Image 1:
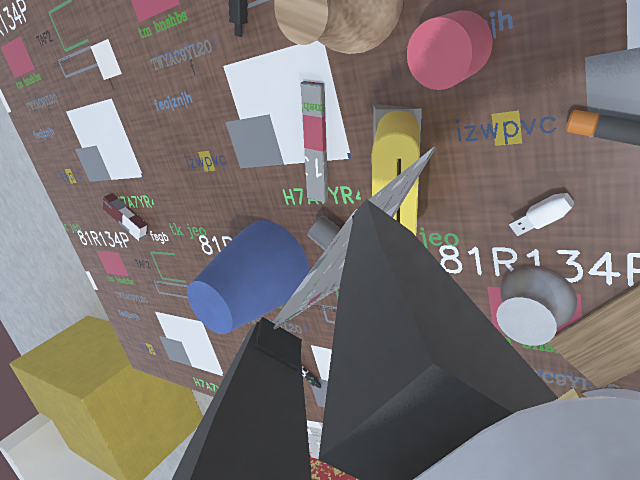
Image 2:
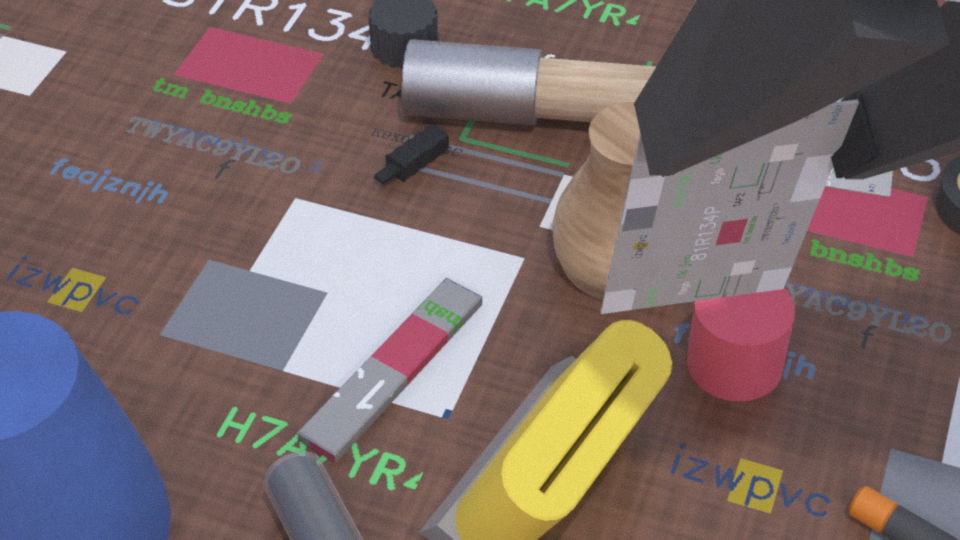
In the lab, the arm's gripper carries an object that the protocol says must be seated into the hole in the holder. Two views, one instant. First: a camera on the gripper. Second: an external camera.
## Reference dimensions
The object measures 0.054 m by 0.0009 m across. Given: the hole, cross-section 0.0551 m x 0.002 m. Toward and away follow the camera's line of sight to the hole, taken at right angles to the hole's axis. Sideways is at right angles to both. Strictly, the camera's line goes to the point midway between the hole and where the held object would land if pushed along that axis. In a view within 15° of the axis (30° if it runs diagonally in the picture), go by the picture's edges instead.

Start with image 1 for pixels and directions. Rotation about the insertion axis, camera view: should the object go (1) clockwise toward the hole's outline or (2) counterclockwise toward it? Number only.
2
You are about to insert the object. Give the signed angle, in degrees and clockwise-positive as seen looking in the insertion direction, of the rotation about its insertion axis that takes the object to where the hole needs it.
-44.4°
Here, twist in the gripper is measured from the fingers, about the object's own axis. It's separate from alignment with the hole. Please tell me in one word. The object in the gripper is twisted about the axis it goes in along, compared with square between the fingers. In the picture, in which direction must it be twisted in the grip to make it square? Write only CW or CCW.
CCW
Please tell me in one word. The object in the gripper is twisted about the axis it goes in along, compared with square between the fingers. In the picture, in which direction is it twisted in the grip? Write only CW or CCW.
CW
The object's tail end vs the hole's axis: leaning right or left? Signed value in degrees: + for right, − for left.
-15.6
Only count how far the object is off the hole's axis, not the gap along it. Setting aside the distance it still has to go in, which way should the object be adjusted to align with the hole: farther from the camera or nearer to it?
Farther
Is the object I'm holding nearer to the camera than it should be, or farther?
It's nearer than it should be.
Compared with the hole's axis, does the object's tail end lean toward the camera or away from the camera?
away
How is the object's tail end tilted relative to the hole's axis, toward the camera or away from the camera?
away
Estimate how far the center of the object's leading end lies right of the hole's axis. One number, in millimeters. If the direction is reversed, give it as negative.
-4.3
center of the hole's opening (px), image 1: (398, 206)
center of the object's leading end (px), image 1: (391, 182)
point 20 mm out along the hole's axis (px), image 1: (396, 224)
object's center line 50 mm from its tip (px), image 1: (348, 245)
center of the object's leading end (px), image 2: (692, 300)
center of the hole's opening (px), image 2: (591, 425)
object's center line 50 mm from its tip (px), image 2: (724, 199)
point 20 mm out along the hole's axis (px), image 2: (619, 399)
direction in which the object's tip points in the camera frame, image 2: [-0.05, 0.54, 0.84]
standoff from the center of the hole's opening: 37.4 mm
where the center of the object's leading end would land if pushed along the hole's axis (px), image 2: (637, 352)
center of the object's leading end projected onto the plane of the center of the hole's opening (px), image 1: (394, 153)
